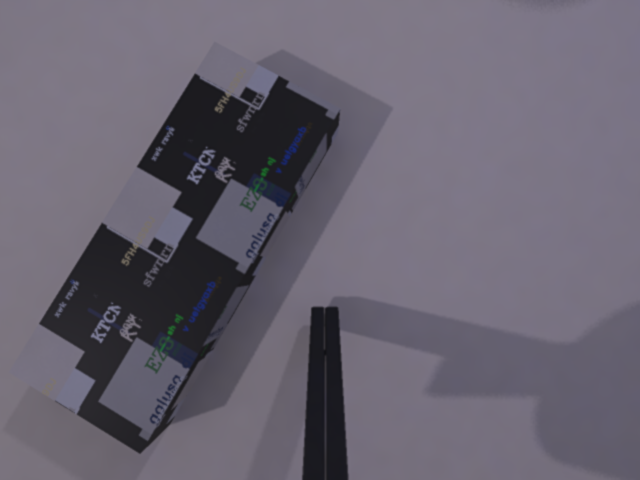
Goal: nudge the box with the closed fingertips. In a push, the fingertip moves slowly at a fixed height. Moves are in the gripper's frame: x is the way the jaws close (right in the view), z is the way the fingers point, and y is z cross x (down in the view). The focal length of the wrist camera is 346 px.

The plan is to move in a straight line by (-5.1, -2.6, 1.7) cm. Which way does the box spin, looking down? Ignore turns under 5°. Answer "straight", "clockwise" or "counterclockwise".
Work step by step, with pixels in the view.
The push goes from (324, 315) to (213, 246).
In the view, it goes mostly left.
The center of mass is at (191, 239). Projected to the push's height, it's at (197, 241).
The push's line passes through the center of mass.
Pushing left, through the center of mass, slides it with almost no turn.
Answer: straight

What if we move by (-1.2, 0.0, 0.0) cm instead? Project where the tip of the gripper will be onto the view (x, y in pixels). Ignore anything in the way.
(297, 315)

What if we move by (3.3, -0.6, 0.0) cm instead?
(399, 304)
